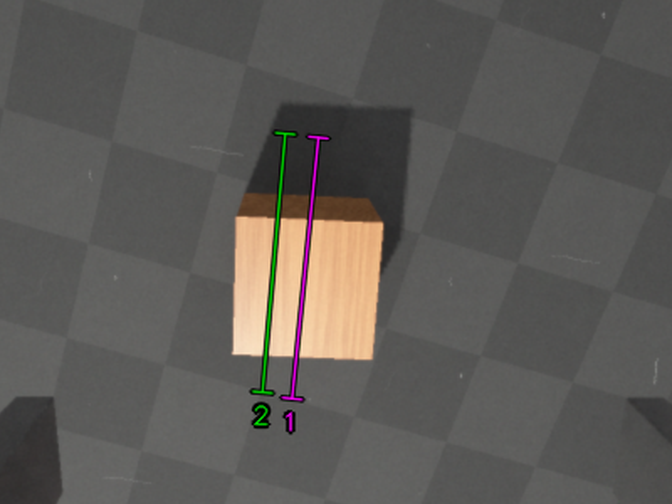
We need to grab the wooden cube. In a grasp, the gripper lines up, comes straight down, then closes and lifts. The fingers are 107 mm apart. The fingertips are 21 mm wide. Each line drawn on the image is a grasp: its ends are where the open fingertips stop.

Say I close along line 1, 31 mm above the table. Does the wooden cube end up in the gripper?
Yes.
